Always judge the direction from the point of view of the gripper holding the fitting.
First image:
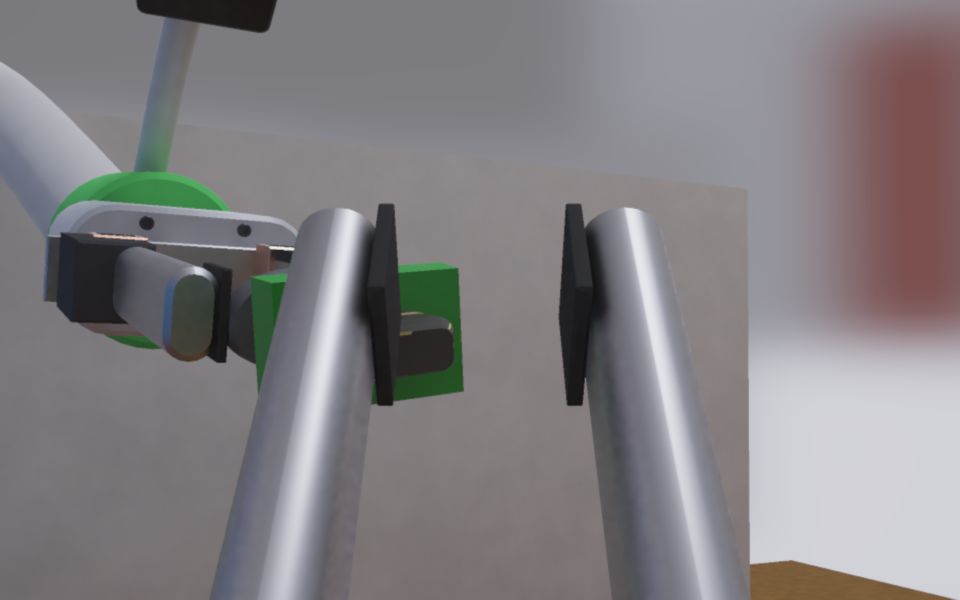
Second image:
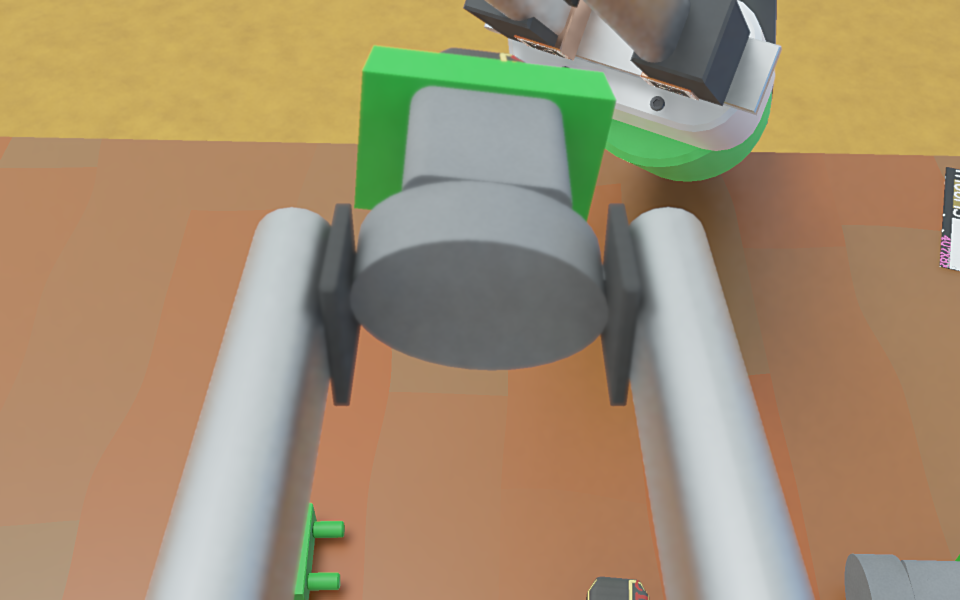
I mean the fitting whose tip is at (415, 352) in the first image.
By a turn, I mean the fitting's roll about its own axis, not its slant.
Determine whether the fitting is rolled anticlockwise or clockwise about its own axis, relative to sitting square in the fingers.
Clockwise
